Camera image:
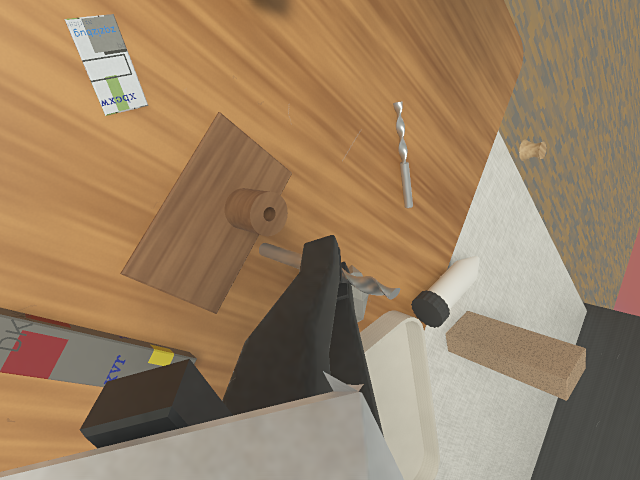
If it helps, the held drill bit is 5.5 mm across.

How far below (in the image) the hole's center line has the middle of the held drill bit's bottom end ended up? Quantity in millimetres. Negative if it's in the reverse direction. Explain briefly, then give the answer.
Leading end at [263, 249], hole at [269, 214]
Gap along the axis ≈ 1.3 mm
Pushed straight in, it lands at [262, 248]
Its miss has a component of 35.1 px down in the image
Scale that way ≈ 2.45 px/mm
Offset = 35.1 / 2.45 = 14.3 mm
Answer: 14.3

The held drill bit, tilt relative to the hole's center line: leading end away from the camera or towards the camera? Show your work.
If it were straight, the held drill bit would be seen about 35° from end-on
It's seen about 37° from end-on
Its rear end leans 37 - 35 = 2° away from the camera, so its leading end points towards the camera
Answer: towards

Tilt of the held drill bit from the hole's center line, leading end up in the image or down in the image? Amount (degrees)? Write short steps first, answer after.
Leading end at [263, 249]
50 mm back along its center line: [354, 279]
If it were straight, that would be at [350, 278]
The difference has a component of 1.1 px down in the image
At about 3.18 px/mm, that's 1.1 / 3.18 = 0.3 mm
Its rear end leans asin(0.3 / 50) = 0° that way
Answer: 0 deg
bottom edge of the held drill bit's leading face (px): [262, 254]
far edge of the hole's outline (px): [275, 215]
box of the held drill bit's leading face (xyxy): [259, 243, 268, 254]
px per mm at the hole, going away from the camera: 2.0
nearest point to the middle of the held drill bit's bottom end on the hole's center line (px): [271, 214]
